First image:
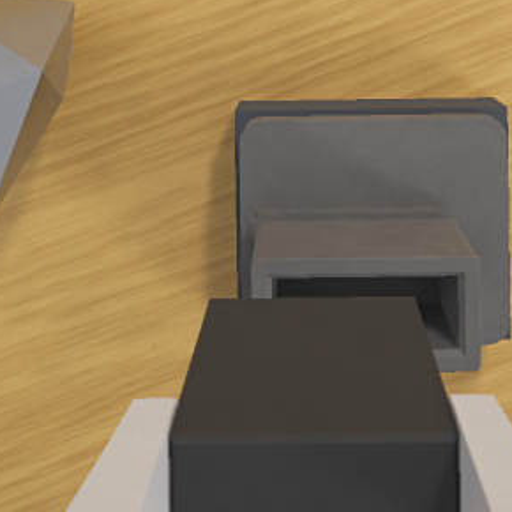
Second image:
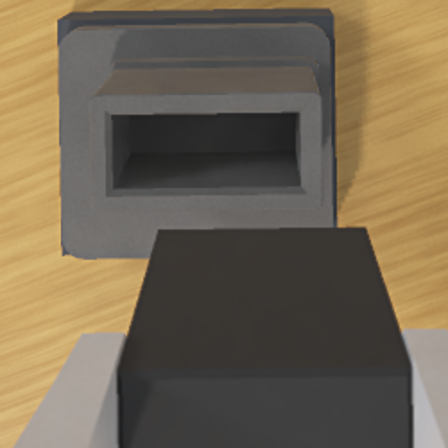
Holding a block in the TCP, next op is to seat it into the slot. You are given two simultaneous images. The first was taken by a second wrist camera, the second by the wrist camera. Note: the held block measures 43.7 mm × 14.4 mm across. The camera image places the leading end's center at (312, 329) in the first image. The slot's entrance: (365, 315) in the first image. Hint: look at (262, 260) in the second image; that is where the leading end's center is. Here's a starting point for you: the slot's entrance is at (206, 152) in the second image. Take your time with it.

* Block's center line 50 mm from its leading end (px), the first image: (314, 464)
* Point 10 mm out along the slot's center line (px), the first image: (368, 332)
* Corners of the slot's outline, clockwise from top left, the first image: (271, 280), (459, 277), (460, 351), (272, 353)
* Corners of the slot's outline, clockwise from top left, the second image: (110, 116), (300, 113), (301, 188), (111, 191)
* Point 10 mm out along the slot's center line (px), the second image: (203, 164)
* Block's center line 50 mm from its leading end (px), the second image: (265, 398)
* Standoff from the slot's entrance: 36.9 mm
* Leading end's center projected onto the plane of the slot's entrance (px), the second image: (261, 199)
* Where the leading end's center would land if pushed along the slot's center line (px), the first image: (311, 269)
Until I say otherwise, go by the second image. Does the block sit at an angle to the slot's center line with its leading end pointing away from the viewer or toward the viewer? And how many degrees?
0 deg
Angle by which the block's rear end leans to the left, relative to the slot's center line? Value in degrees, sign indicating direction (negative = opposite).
0
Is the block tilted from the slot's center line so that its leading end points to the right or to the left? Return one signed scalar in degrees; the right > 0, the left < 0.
0
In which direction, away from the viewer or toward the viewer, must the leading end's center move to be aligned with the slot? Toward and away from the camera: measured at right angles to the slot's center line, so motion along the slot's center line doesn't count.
Toward
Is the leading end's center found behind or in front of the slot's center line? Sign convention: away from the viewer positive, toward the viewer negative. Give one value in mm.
10.8
